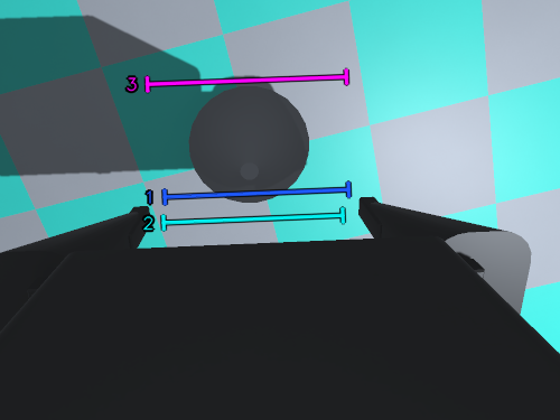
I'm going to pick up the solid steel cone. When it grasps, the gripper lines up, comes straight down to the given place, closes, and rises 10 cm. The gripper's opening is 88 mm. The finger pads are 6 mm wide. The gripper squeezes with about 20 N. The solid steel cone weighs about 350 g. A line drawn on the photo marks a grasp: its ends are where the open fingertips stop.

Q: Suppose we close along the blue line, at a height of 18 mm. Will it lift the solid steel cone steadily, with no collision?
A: No.
